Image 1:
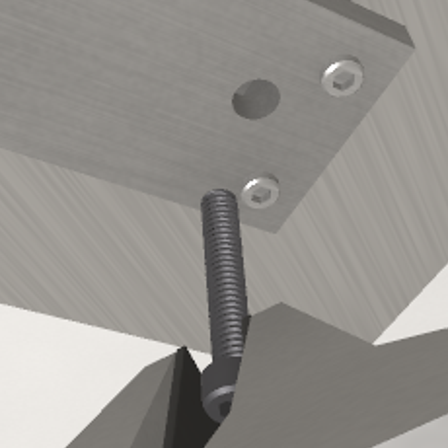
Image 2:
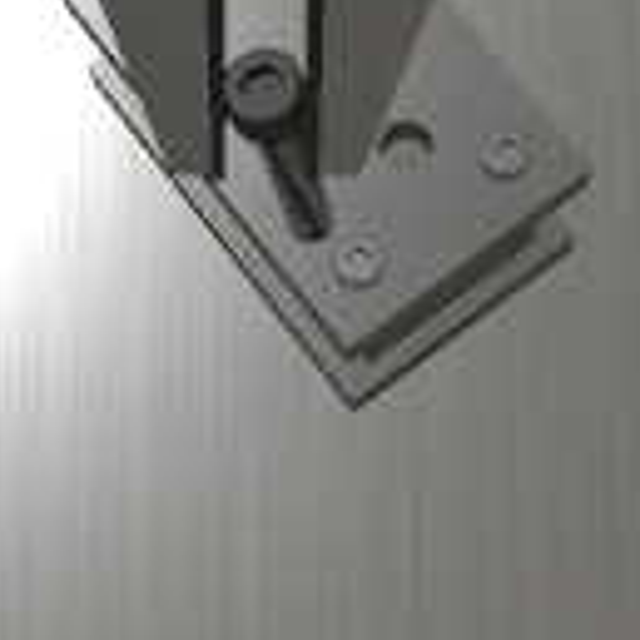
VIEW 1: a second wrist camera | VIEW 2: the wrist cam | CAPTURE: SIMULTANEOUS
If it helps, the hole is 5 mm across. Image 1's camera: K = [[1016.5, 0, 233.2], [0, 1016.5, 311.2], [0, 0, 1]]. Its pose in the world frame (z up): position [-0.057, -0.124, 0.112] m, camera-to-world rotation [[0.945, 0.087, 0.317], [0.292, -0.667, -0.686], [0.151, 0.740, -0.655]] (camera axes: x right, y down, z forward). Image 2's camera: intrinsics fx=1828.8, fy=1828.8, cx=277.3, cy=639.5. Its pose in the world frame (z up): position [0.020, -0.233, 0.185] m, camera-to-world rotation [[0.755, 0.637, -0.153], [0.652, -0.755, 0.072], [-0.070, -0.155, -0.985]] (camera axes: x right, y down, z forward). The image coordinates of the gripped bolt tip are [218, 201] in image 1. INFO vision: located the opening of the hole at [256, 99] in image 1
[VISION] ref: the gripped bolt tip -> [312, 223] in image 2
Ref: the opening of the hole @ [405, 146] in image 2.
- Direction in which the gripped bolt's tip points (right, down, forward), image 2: [0.16, 0.16, 0.97]
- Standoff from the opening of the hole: 2.7 mm
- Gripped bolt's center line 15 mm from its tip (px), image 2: [285, 152]
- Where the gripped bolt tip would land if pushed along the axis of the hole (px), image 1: [215, 184]
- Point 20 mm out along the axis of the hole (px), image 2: [405, 39]
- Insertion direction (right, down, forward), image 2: [0.07, 0.15, 0.99]
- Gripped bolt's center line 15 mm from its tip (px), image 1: [228, 308]
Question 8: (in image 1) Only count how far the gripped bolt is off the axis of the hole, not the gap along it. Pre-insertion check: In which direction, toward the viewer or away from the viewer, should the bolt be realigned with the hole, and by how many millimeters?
Toward the viewer, 9.8 mm
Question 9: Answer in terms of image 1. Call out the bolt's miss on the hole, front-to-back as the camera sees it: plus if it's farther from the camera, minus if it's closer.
+9.8 mm
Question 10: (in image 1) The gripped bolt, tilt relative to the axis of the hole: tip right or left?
Right
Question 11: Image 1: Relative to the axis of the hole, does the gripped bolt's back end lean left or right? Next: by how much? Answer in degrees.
5 deg left
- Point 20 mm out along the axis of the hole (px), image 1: [293, 236]
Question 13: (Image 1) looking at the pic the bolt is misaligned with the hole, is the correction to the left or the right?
to the right
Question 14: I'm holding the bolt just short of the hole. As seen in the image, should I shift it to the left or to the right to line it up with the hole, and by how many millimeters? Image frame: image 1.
To the right, 6.2 mm
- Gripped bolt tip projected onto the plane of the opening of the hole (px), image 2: [313, 235]
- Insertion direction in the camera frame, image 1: [-0.15, -0.74, 0.65]
